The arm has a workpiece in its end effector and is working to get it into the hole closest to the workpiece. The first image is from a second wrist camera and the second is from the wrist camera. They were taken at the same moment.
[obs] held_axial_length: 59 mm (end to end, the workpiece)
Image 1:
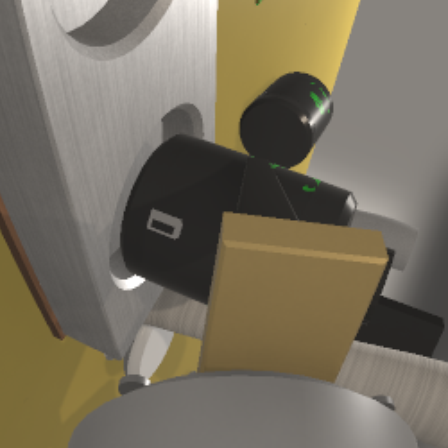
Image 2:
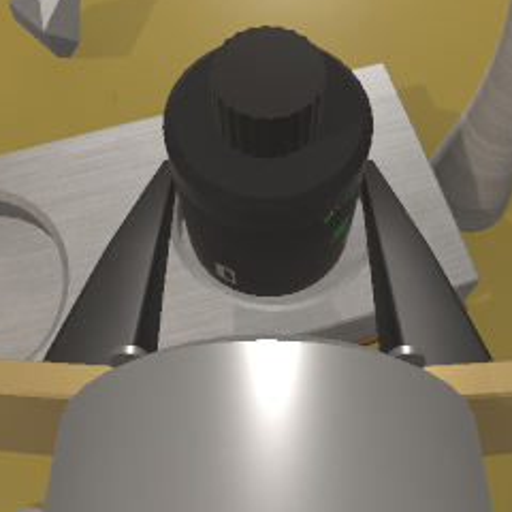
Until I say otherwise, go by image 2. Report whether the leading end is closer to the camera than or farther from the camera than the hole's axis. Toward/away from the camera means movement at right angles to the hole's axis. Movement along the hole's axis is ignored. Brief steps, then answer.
Image 2: leading end at [268, 223], hole at [274, 207]
Image 1: leading end at [154, 202], hole at [161, 198]
Let g be the gap along the axis, d the offset away from image 2's camera, and s the offset to the right in image 2
s ≈ -1.4 mm
In image 2 it looks -3.7 mm out along the axis: 0.43 g + 0.9 d + 0.01 s = -3.7
In image 1 it looks -1.2 mm out along the axis: 0.94 g + 0.26 d + 0.22 s = -1.2
Solving: g = 0.2 mm, d = -4.2 mm
So: closer
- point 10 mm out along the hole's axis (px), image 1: [196, 211]
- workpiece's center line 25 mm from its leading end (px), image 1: [247, 237]
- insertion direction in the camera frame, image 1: [-0.92, -0.34, 0.20]
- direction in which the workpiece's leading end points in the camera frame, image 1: [-0.92, -0.34, 0.21]
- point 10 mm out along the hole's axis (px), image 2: [275, 188]
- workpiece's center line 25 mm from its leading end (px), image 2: [268, 171]
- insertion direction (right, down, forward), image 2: [0.00, 0.51, 0.86]
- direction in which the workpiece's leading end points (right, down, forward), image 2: [0.00, 0.51, 0.86]
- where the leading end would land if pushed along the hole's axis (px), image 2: [268, 223]
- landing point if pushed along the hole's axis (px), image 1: [153, 201]

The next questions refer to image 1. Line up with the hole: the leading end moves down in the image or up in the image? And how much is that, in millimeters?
1.5 mm up

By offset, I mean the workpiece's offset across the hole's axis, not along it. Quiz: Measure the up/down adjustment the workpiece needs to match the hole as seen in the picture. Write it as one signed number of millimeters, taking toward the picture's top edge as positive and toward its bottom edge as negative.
+1.5 mm
